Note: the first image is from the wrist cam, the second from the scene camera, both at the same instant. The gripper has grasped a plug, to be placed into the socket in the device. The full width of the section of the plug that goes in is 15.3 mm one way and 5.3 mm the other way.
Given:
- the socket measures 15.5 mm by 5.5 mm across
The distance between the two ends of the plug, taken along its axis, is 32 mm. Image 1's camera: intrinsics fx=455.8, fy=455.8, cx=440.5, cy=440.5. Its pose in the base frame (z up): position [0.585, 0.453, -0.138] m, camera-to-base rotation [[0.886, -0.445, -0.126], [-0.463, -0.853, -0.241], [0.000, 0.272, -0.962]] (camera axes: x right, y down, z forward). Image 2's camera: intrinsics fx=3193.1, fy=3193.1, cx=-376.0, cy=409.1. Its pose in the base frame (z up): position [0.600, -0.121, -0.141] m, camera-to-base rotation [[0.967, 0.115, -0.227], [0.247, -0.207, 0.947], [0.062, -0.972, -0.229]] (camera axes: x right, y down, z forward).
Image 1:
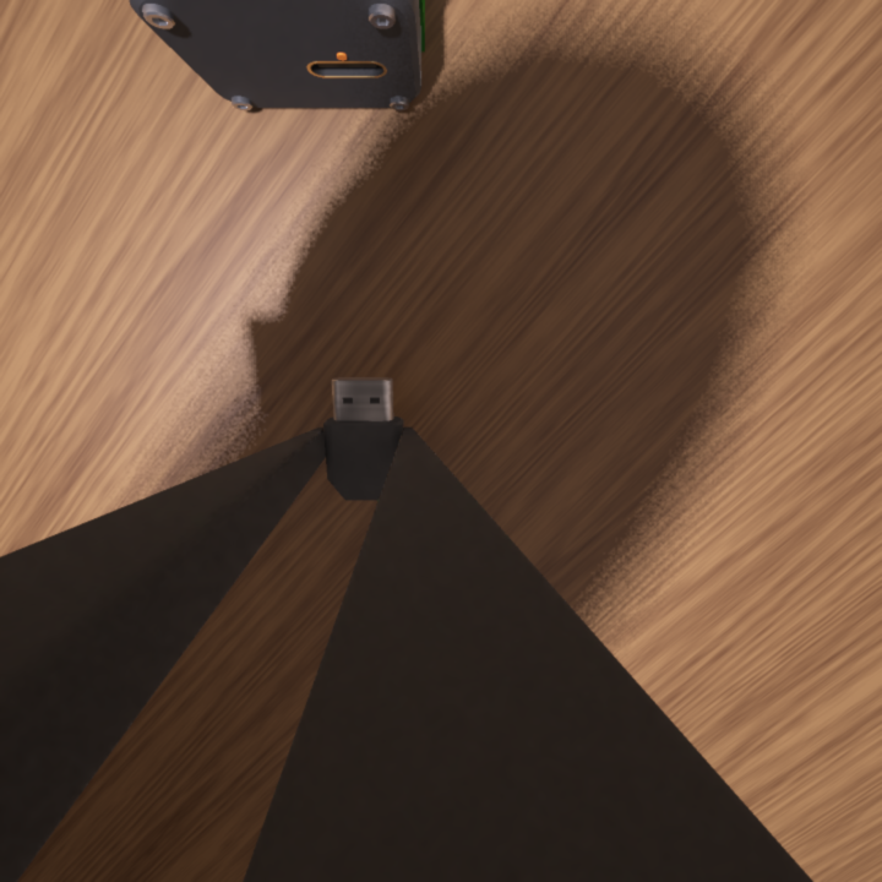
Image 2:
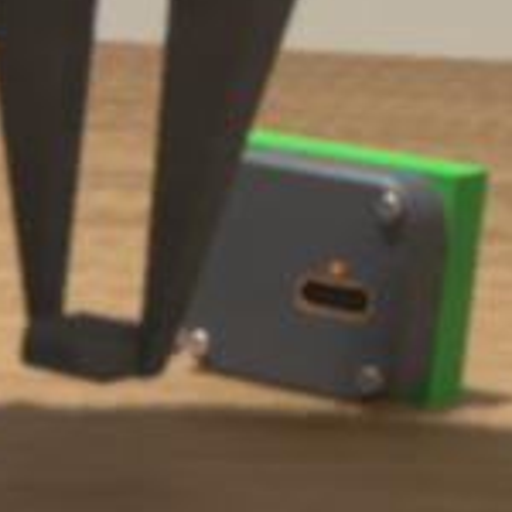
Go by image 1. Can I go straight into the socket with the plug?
Yes. It's lined up and straight, so slide it straight in.
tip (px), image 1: (362, 378)
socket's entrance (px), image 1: (347, 69)
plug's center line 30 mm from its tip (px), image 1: (367, 489)
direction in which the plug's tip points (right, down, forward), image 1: [0.00, -0.96, -0.27]
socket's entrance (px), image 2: (334, 297)
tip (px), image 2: (150, 335)
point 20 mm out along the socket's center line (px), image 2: (281, 308)
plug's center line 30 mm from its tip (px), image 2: (55, 355)
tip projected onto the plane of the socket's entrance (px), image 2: (334, 297)
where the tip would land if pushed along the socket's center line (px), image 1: (347, 69)
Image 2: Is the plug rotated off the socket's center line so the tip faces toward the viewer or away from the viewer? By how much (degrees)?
0°
